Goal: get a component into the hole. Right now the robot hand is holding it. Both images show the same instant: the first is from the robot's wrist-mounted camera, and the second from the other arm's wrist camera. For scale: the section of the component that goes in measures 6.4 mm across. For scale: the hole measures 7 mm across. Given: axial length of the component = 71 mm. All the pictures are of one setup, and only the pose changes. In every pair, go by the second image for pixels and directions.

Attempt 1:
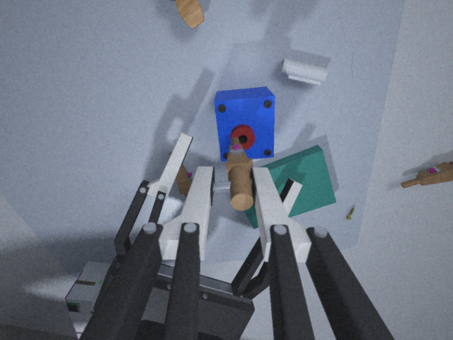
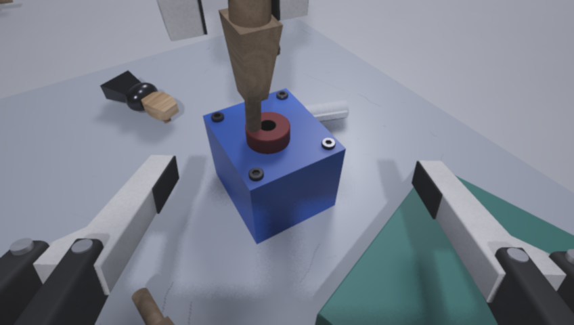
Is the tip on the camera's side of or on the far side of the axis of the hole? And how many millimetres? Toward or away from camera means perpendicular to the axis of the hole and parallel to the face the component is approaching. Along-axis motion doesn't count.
camera's side, 2.4 mm
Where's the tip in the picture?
x=253, y=127
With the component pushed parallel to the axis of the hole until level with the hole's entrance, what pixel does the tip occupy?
x=253, y=130

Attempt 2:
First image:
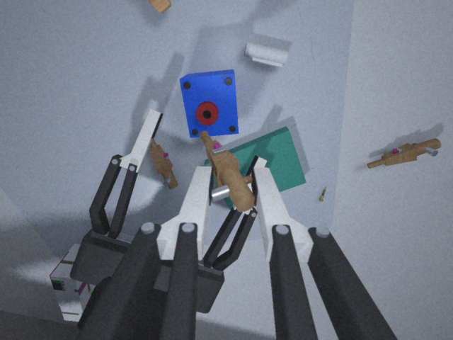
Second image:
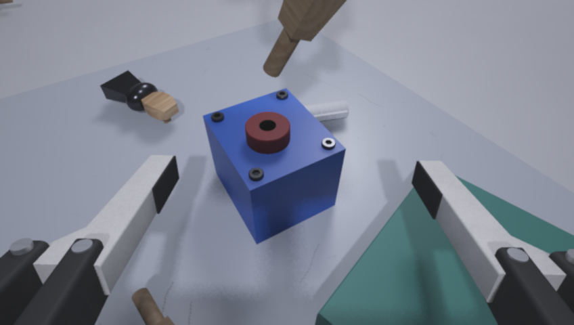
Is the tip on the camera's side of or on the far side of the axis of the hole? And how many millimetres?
camera's side, 6.5 mm
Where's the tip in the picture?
x=270, y=71
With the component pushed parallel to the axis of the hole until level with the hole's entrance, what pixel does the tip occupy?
x=273, y=135

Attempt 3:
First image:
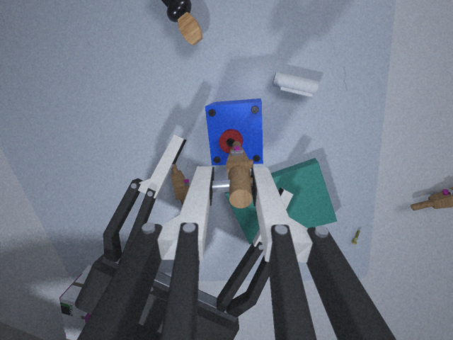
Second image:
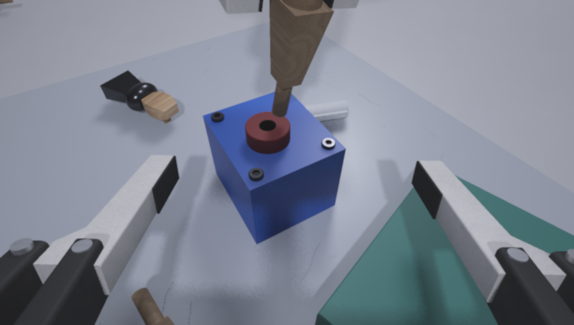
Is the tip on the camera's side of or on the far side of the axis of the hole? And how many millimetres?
far side, 1.8 mm
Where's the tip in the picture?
x=279, y=112
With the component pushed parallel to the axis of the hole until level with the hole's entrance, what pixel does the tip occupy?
x=279, y=122

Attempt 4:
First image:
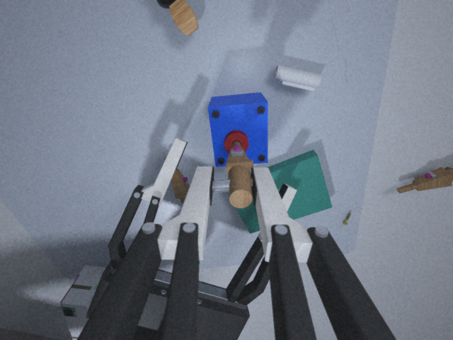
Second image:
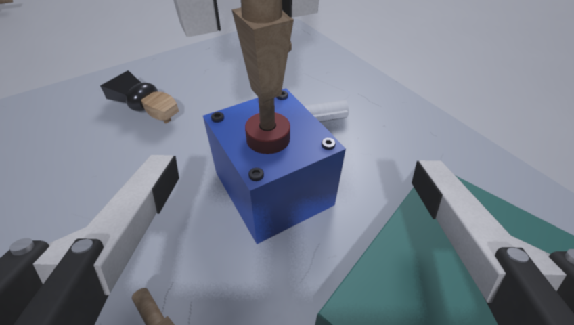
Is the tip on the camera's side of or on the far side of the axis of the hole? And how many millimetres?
0.0 mm
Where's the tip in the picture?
x=267, y=125
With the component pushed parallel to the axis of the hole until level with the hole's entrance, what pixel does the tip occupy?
x=267, y=125

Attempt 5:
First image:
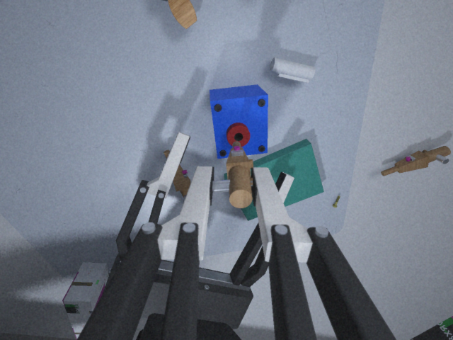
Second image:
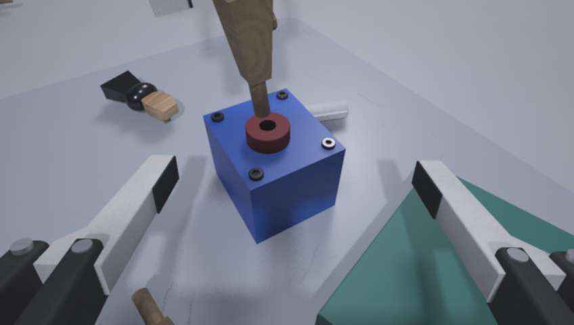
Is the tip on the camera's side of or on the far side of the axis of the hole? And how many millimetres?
camera's side, 3.4 mm
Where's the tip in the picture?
x=262, y=113
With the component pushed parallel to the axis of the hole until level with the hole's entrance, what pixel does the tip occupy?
x=263, y=130
